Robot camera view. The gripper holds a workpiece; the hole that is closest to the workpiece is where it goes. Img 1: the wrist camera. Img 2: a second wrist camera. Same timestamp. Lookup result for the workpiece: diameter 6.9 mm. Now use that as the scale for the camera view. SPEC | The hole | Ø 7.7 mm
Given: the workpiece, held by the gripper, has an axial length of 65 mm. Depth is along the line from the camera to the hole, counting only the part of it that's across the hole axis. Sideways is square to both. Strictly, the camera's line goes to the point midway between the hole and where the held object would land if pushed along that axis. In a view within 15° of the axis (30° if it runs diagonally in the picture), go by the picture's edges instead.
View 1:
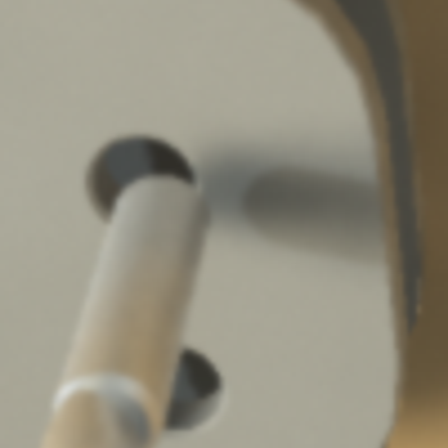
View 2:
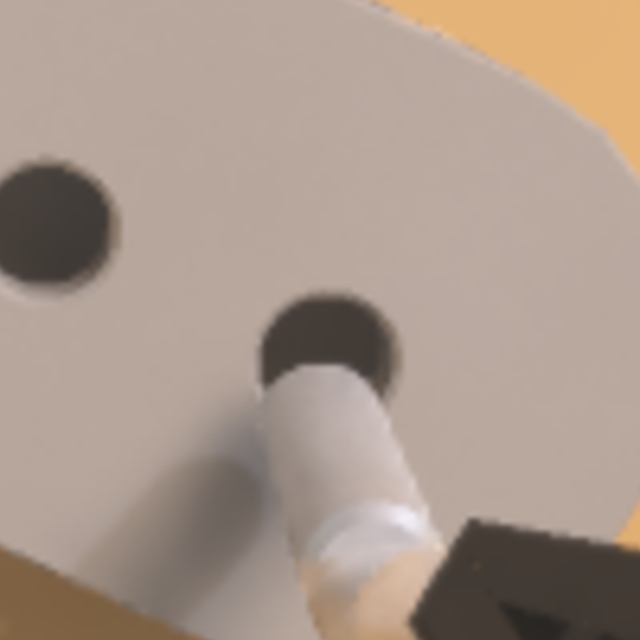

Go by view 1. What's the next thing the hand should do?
Tilt the workpiece's back end 3° to the left, pivoting on its leading end. Shift the workpiece 2 mm to the left and 1 mm away from the viewer. Then slide it straight in.
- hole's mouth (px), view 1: (143, 186)
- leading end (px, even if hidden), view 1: (163, 214)
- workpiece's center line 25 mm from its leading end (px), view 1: (116, 390)
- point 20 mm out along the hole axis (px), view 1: (88, 317)
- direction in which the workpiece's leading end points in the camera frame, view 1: [-0.07, -0.37, 0.93]
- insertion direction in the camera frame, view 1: [-0.01, -0.37, 0.93]
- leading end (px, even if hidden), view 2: (318, 420)
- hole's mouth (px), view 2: (326, 364)
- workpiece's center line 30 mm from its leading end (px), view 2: (376, 580)
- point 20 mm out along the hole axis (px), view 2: (373, 436)
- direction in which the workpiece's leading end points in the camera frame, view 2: [0.09, -0.23, 0.97]
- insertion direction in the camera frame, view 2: [0.06, -0.18, 0.98]
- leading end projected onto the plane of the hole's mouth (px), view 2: (308, 402)
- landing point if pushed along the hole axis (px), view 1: (175, 183)

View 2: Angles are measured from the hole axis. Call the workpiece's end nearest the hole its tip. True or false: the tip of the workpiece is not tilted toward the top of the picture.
False

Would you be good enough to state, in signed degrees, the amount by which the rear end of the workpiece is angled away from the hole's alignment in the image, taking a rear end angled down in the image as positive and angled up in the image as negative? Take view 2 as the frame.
+3°
